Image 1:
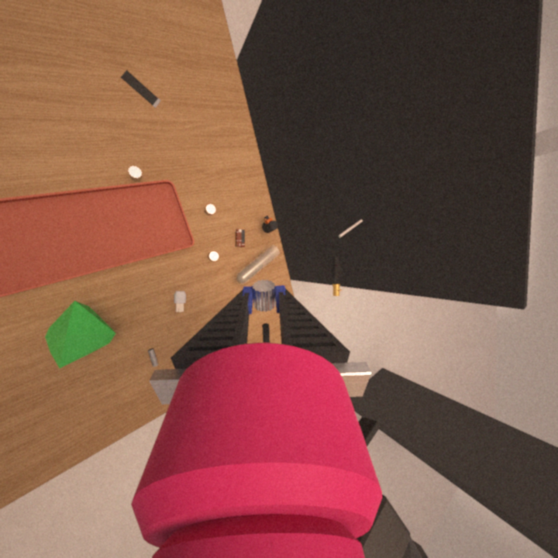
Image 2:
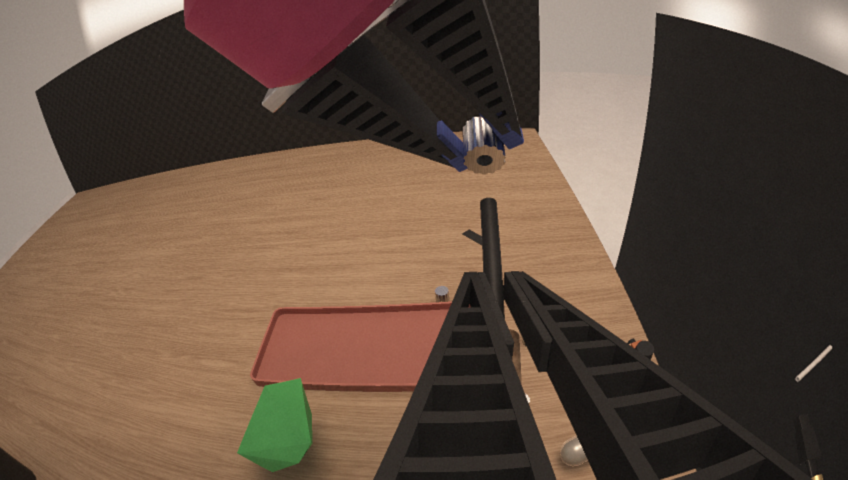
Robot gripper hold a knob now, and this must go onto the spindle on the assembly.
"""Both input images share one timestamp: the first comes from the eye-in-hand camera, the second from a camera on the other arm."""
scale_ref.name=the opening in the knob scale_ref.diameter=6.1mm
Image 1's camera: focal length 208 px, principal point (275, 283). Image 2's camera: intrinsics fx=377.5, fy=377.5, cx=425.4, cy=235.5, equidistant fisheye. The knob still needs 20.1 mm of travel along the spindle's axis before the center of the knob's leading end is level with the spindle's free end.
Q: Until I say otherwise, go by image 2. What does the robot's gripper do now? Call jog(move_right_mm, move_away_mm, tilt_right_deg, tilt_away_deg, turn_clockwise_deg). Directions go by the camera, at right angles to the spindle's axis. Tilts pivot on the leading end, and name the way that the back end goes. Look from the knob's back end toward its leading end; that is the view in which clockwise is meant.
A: jog(0.1, -0.1, 0, 0, 0)
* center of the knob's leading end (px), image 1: (264, 305)
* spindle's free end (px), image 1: (265, 325)
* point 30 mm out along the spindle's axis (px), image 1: (264, 293)
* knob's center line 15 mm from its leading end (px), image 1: (264, 287)
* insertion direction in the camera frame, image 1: [0.01, 0.86, 0.52]
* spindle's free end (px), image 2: (488, 202)
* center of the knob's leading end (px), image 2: (484, 160)
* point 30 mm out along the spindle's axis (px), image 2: (483, 142)
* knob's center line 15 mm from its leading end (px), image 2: (482, 133)
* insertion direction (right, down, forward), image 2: [-0.04, 0.85, -0.53]
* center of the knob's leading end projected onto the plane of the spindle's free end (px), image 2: (488, 202)
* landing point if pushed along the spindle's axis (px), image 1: (265, 325)
